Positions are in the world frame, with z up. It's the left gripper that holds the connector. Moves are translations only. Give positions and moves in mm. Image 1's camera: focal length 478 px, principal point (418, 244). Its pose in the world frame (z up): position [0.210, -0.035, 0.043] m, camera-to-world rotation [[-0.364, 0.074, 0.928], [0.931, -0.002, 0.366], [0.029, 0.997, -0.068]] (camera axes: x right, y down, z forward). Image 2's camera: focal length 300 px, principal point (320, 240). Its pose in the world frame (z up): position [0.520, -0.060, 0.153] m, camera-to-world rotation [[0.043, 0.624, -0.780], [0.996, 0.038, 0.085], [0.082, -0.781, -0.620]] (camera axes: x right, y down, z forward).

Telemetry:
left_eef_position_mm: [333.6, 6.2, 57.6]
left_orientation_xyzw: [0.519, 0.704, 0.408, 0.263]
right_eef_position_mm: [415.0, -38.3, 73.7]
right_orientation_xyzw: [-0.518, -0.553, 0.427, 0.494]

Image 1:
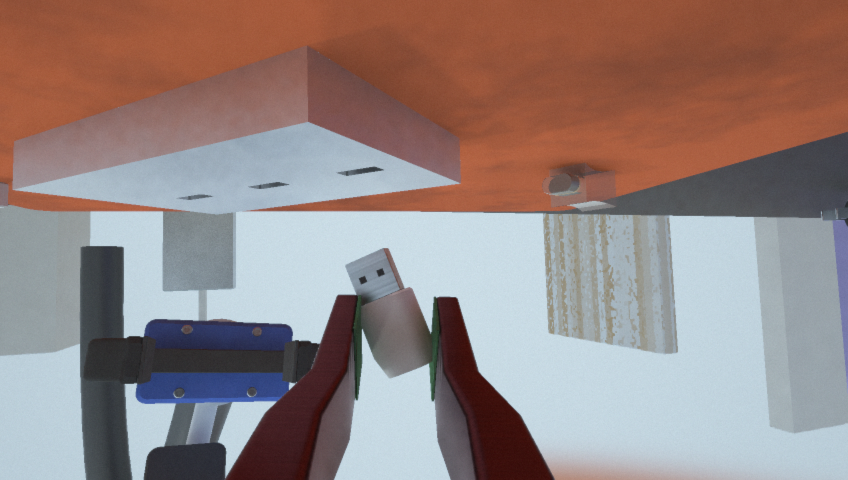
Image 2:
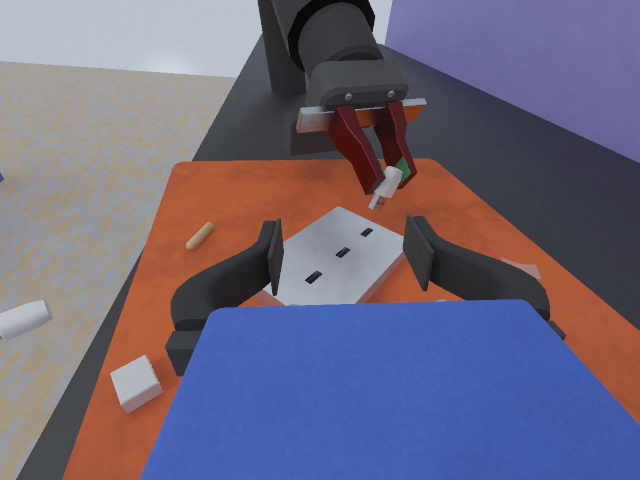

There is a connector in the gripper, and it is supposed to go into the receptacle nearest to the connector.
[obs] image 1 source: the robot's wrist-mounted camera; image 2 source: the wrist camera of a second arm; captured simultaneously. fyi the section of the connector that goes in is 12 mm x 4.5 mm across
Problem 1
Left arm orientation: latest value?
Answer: [0.519, 0.704, 0.408, 0.263]
